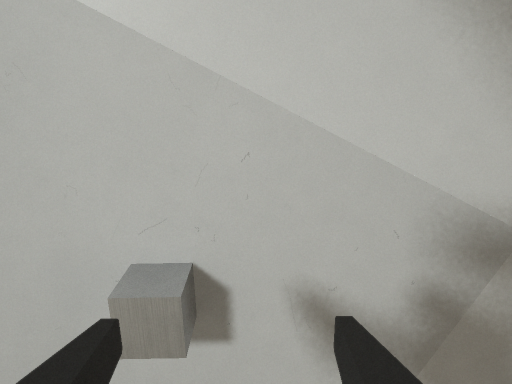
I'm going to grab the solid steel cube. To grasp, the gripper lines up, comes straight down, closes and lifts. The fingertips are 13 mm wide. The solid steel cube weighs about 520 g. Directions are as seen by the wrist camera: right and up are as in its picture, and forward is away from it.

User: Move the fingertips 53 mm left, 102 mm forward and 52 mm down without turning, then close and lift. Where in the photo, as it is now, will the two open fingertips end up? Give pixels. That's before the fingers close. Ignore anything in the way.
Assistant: [93, 355] and [209, 354]

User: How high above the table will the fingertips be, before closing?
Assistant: 36 mm

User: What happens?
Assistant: It's held firmly, and lifts cleanly.
